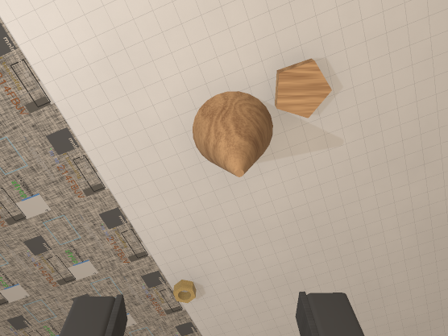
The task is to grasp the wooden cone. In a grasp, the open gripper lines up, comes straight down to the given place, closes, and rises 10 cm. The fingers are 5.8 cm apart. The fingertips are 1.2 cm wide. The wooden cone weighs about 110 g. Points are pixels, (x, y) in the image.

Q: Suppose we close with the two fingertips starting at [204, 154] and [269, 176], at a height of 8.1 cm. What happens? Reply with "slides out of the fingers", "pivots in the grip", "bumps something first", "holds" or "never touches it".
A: holds
